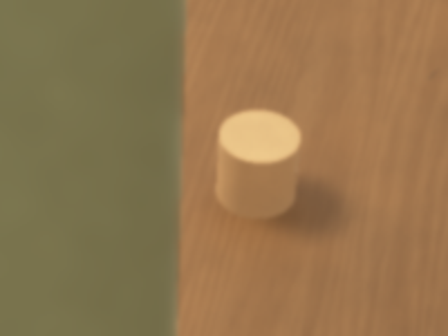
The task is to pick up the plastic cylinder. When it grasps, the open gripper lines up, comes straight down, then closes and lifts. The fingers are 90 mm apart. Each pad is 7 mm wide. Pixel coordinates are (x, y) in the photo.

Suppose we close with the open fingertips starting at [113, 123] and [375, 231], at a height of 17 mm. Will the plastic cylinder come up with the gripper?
No
